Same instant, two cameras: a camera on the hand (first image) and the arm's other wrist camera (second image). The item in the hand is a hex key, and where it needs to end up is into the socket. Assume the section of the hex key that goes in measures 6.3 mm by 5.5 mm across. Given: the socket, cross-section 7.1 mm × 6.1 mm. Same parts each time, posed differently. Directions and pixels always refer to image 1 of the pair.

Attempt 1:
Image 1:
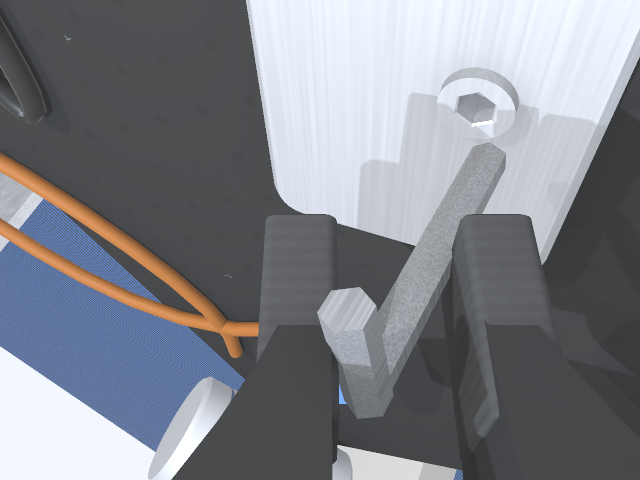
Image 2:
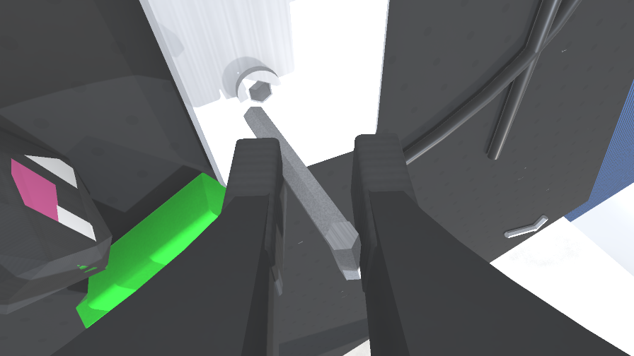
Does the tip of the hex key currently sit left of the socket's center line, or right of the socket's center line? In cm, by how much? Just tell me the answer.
0.47 cm right

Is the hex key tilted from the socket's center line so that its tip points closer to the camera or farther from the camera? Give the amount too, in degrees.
2.6 degrees farther
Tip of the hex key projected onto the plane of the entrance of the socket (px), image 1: [502, 116]
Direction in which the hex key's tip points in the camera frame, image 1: [0.48, -0.70, 0.53]

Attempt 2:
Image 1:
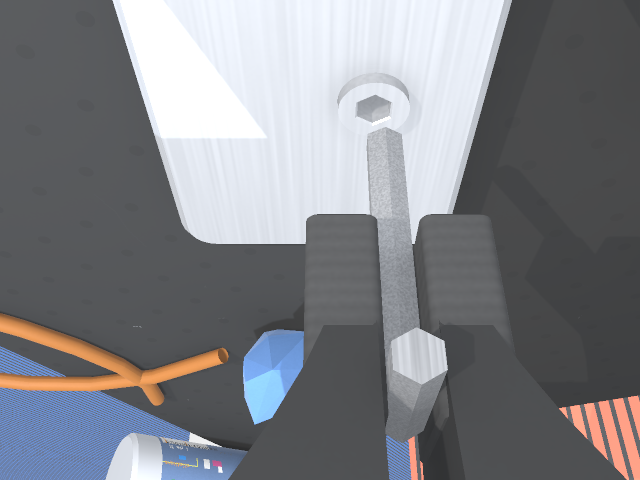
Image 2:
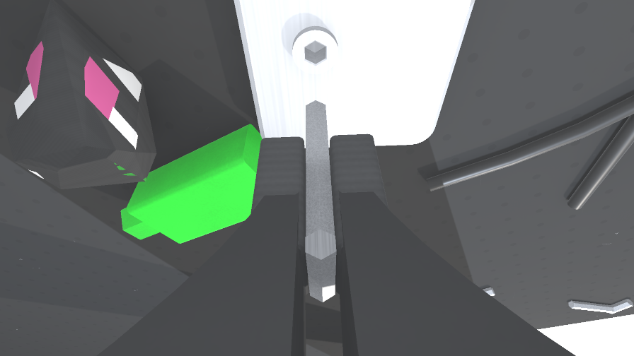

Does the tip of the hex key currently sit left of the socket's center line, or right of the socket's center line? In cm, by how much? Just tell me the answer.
0.14 cm right

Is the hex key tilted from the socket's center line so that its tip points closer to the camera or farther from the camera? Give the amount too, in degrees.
0.0 degrees
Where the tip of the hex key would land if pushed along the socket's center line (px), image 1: [379, 75]
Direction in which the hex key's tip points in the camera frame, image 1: [0.00, -0.83, 0.56]
